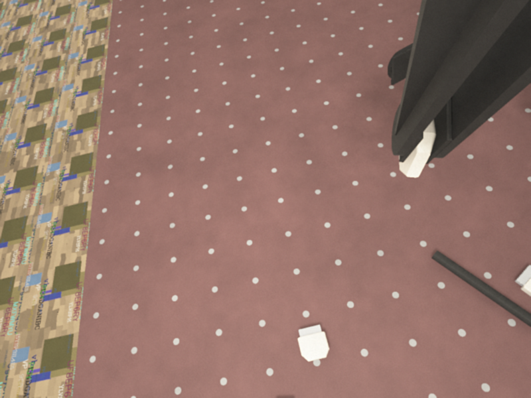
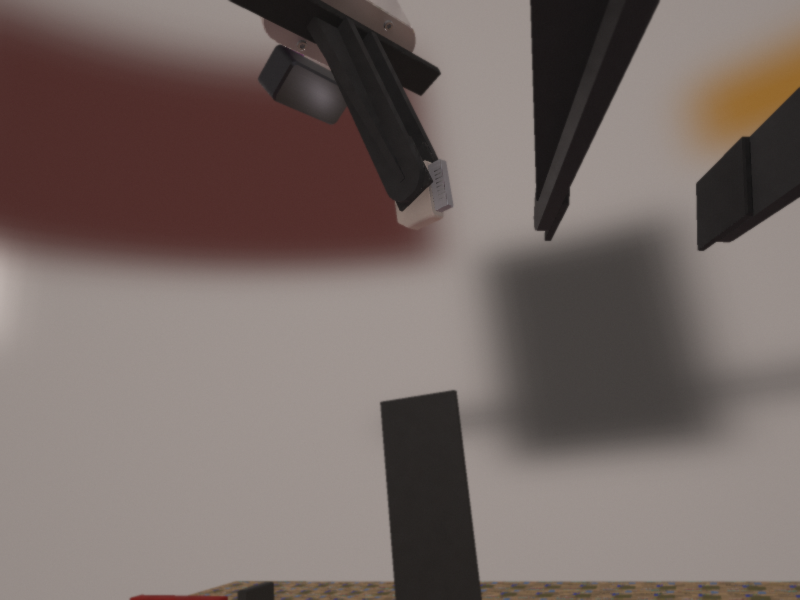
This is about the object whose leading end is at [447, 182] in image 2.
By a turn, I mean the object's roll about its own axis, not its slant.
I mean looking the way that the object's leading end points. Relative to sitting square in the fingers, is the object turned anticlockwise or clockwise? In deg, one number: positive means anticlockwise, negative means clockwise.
0
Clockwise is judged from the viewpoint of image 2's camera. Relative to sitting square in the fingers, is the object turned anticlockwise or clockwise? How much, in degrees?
0°
